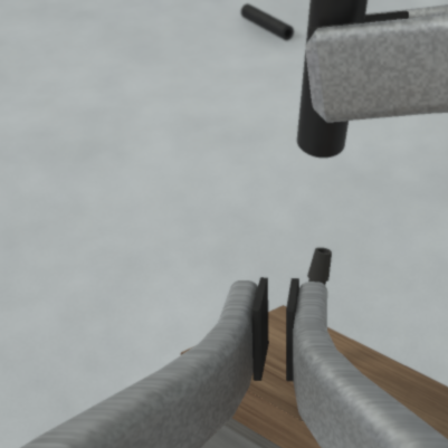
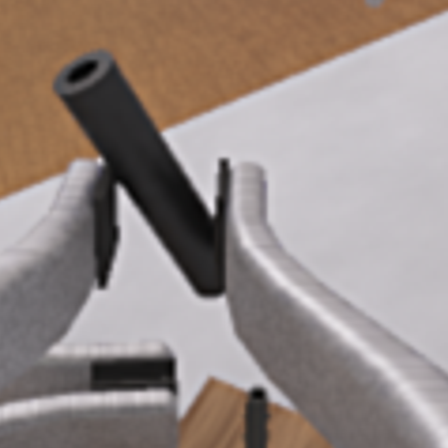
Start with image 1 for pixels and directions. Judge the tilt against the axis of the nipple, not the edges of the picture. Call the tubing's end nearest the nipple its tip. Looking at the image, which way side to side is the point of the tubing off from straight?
Right

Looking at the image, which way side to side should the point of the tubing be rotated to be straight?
Left

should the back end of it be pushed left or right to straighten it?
right

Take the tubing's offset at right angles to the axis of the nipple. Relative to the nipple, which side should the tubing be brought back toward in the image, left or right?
Right

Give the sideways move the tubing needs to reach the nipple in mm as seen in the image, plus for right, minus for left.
+4.3 mm

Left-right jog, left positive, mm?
-4.3 mm

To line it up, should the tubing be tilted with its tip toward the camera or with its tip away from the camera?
Tilt it 25° with its tip toward the camera.

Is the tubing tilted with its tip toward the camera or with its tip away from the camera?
It's tilted 25° with its tip away from the camera.

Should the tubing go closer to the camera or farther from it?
Farther

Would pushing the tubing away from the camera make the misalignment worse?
No
